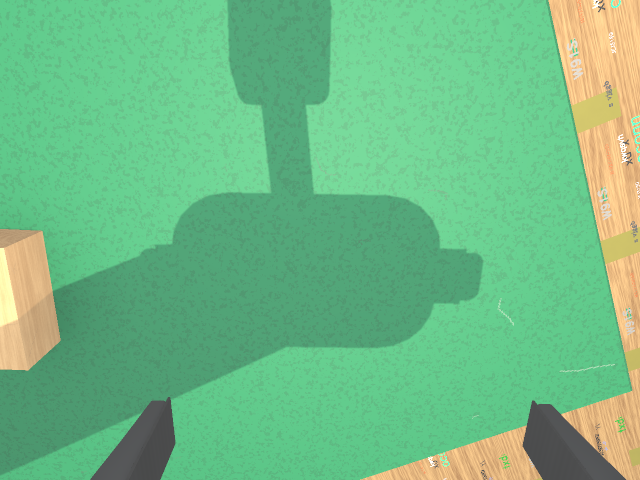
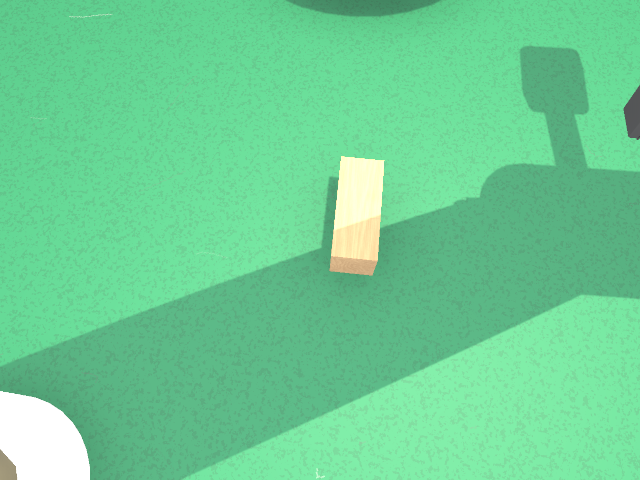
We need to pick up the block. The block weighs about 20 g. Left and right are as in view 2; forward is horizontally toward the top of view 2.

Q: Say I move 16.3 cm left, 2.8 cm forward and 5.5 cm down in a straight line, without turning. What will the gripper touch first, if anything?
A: Nothing
